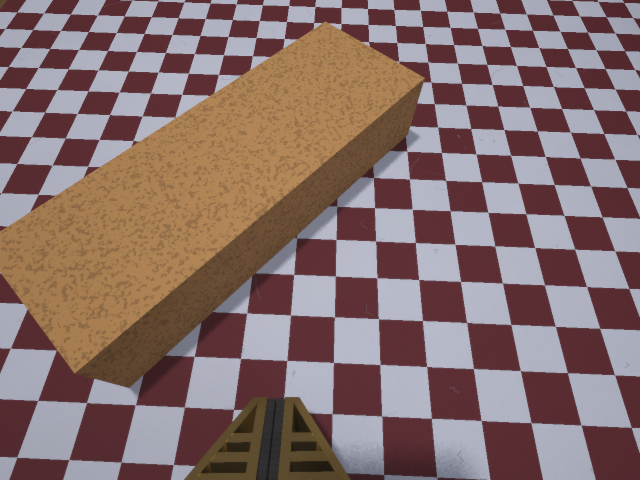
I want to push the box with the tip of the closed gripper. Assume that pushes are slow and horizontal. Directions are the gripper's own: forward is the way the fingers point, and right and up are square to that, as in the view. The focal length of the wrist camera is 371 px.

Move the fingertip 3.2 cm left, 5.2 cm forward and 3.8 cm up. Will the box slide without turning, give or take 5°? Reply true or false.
false
